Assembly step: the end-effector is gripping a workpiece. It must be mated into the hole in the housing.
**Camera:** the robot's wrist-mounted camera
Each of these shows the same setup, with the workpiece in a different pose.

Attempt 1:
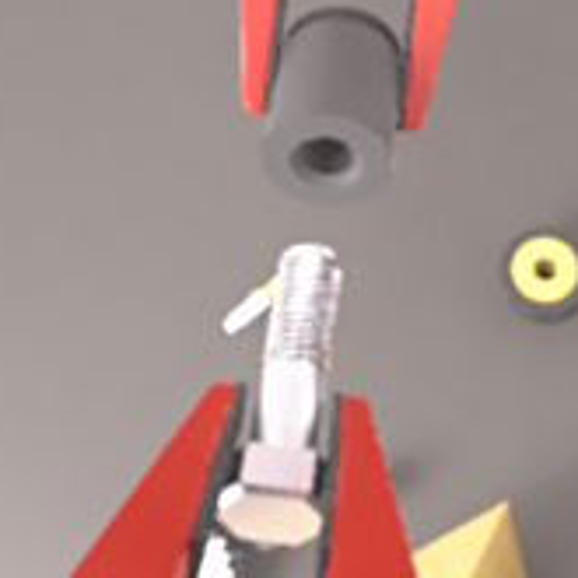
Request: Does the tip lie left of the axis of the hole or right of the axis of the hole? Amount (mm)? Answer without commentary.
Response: Left, 0.1 mm
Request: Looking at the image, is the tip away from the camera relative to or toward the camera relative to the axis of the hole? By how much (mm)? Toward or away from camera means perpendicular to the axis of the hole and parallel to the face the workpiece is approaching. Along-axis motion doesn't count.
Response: Away, 1.7 mm
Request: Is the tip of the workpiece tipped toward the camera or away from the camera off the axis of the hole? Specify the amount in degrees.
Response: Away, 1 degree
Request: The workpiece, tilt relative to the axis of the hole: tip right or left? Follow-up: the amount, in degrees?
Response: 0 degrees
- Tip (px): (311, 263)
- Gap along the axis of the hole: 26.0 mm

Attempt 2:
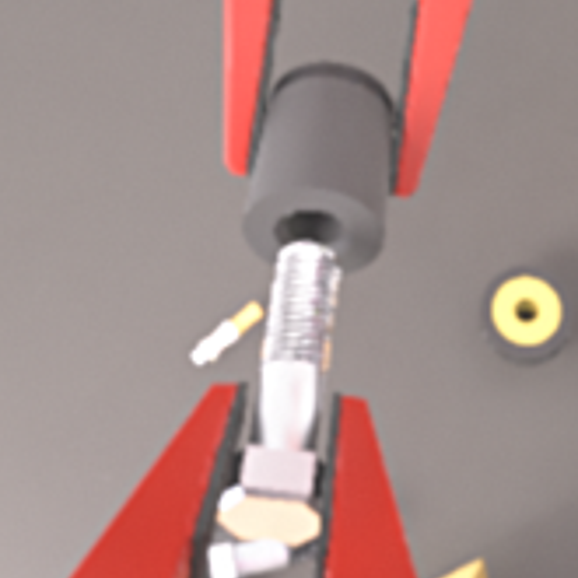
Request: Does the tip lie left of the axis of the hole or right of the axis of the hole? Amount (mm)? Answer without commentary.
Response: 0.0 mm
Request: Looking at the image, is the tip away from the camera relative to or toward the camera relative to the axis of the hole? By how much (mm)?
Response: 0.0 mm
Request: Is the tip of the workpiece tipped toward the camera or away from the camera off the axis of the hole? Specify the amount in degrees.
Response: 0 degrees
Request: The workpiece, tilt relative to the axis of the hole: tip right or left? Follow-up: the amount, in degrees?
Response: 0 degrees
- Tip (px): (309, 260)
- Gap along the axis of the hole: 6.5 mm

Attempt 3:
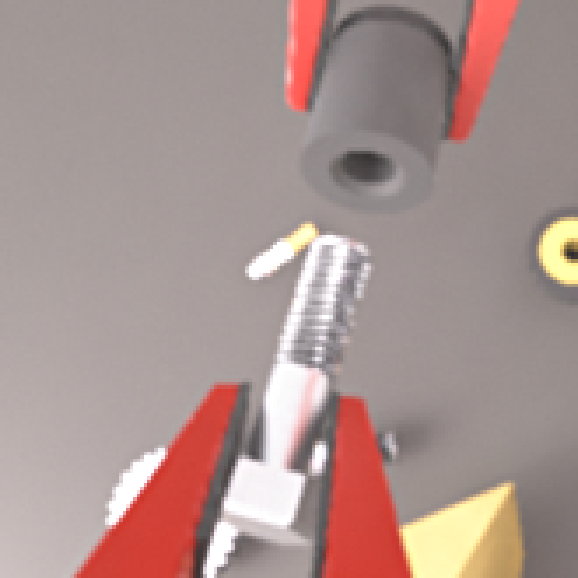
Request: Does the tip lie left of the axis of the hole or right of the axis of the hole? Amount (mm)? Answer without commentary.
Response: Left, 1.7 mm
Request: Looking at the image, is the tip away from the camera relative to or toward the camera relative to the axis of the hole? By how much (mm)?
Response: Toward, 4.0 mm
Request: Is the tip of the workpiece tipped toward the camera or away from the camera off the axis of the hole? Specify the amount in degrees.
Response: Toward, 6 degrees
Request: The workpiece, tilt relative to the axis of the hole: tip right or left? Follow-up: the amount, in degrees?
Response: Right, 5 degrees
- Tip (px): (342, 251)
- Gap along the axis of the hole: 22.2 mm

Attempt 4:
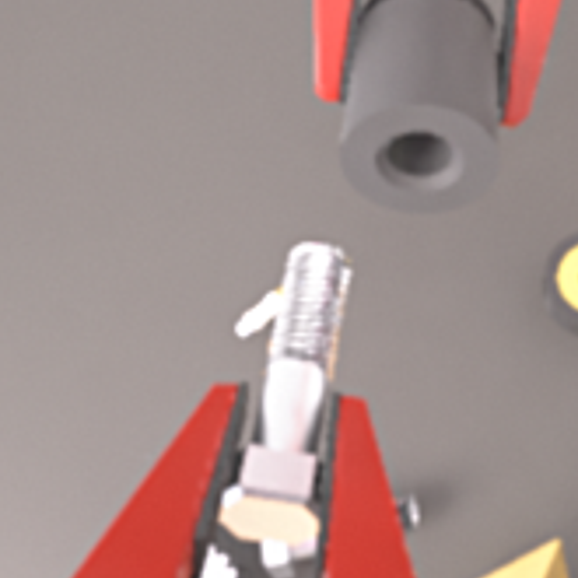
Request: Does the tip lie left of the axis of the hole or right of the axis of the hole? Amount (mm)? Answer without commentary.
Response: Left, 16.9 mm
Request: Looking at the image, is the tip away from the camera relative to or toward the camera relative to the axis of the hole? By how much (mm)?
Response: Away, 27.4 mm
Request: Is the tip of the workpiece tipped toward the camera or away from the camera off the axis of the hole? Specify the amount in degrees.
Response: 0 degrees
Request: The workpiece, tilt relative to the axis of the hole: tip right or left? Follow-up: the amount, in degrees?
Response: Right, 3 degrees
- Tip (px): (320, 261)
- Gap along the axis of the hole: 3.8 mm

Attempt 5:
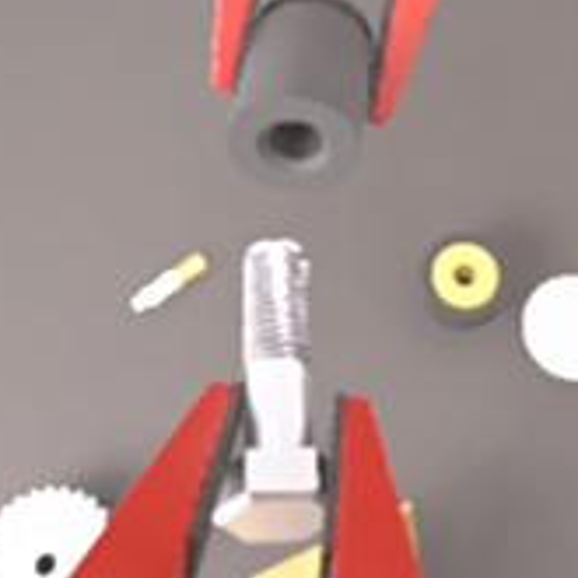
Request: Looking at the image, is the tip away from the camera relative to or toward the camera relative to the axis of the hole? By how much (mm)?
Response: Away, 4.8 mm
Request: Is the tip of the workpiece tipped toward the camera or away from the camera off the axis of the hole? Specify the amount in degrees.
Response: Toward, 1 degree
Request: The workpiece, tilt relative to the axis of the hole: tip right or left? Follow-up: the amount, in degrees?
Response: Left, 9 degrees
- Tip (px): (275, 257)
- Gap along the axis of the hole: 26.0 mm

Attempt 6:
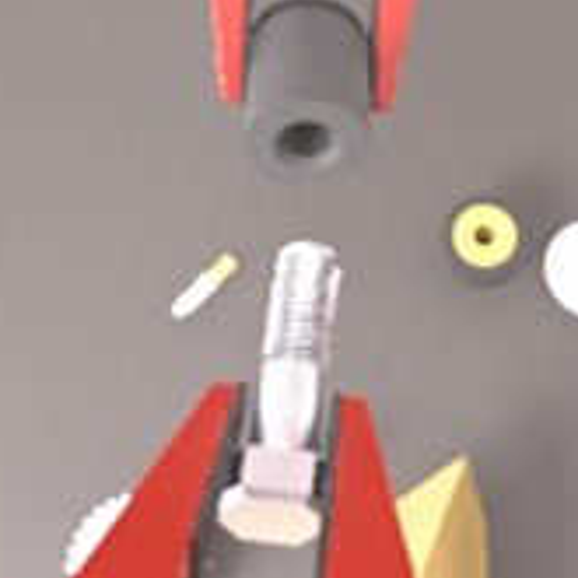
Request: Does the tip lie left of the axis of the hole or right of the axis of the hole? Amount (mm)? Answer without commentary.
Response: Right, 0.6 mm
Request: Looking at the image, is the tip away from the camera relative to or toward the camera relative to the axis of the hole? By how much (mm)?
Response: Toward, 4.9 mm
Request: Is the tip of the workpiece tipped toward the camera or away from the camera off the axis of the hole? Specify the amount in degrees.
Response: 0 degrees
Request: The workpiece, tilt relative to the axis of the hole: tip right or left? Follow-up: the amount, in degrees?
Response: Right, 6 degrees
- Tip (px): (309, 260)
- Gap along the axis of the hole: 35.9 mm

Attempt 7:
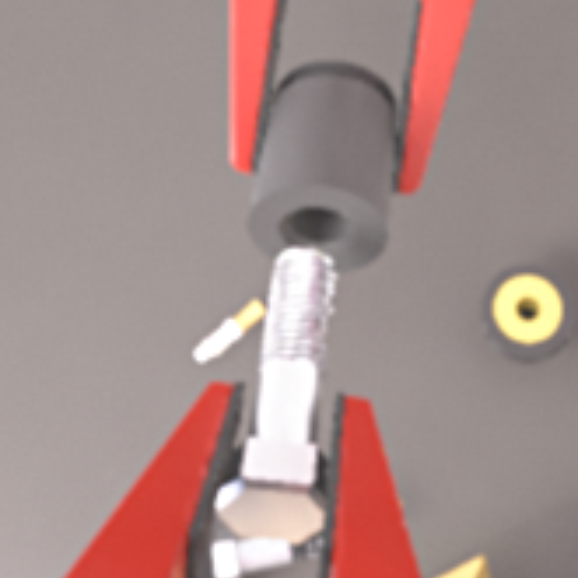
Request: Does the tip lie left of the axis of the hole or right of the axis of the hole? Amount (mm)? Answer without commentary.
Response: Left, 1.4 mm
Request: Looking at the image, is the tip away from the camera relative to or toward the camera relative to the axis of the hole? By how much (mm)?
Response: Away, 1.6 mm
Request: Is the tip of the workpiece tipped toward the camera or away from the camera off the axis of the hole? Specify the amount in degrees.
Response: Away, 4 degrees
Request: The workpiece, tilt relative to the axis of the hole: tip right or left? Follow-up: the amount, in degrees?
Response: Left, 1 degree
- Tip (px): (305, 267)
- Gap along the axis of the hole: 7.9 mm

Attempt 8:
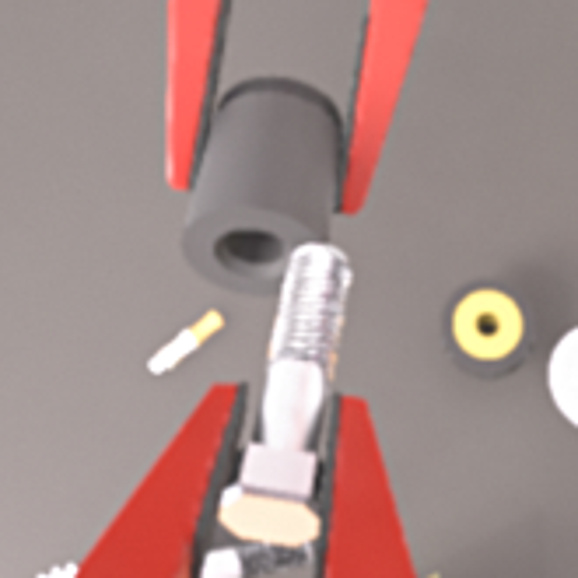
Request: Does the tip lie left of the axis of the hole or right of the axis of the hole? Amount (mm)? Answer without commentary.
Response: Right, 13.4 mm
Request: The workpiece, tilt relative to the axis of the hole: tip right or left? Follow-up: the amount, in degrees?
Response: Right, 3 degrees
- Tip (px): (321, 262)
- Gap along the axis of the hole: 0.4 mm
